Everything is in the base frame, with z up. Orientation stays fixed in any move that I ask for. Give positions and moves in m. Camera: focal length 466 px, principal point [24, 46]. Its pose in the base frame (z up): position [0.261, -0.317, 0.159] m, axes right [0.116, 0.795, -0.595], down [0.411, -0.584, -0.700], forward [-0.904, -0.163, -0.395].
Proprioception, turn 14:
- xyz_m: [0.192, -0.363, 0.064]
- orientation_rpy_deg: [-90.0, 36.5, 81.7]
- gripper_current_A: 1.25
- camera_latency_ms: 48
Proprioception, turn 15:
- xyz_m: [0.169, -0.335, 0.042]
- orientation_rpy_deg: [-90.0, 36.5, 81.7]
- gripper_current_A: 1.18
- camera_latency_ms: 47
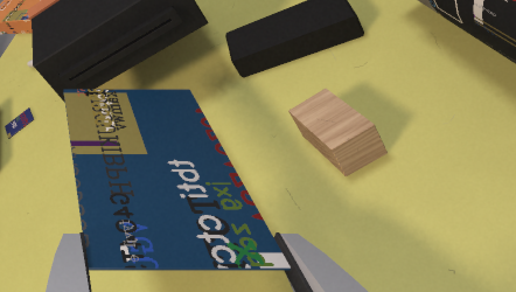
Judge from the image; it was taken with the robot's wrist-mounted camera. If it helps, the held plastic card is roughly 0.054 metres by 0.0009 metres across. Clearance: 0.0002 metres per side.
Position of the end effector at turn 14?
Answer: [0.192, -0.363, 0.064]
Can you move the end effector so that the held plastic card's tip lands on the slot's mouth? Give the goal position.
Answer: [0.147, -0.328, 0.047]
